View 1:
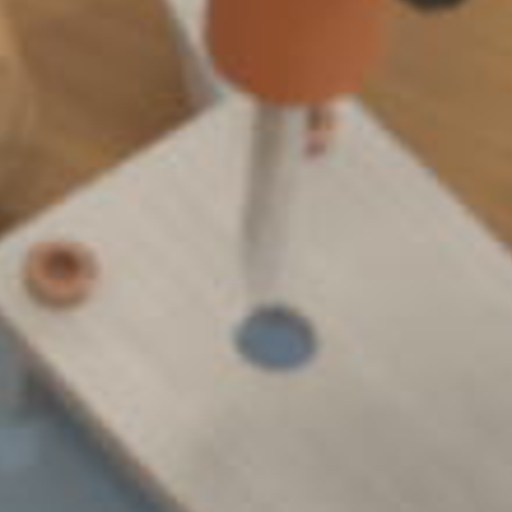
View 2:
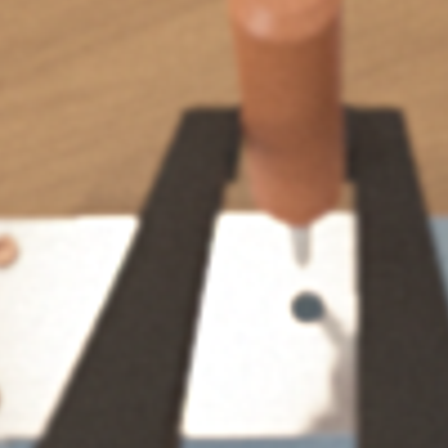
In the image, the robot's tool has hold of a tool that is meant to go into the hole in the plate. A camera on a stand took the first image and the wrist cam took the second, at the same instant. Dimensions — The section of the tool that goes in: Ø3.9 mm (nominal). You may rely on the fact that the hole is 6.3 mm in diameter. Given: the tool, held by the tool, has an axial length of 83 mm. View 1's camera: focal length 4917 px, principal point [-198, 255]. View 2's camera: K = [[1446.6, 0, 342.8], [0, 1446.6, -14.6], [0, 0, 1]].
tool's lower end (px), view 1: [256, 304]
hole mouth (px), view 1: [275, 336]
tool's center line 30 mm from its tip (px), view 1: [289, 47]
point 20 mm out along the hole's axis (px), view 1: [306, 184]
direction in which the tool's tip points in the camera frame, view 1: [0.00, 0.61, 0.79]
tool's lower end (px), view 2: [302, 271]
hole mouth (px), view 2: [307, 306]
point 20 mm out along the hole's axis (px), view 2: [296, 257]
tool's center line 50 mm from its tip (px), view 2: [293, 121]
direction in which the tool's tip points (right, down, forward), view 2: [0.00, 0.54, 0.84]
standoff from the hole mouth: 0.007 m
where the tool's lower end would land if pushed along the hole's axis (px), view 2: [306, 288]
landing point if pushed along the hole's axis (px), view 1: [246, 357]
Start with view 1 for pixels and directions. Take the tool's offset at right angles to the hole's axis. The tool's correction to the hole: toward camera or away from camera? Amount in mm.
Away from camera, 2 mm.
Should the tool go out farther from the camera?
Yes
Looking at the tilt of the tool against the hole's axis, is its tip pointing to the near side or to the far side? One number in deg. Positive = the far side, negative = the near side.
-2
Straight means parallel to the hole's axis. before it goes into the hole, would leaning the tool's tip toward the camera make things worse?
yes
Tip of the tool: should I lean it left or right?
Left.
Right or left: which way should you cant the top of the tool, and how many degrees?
Right, 2 degrees
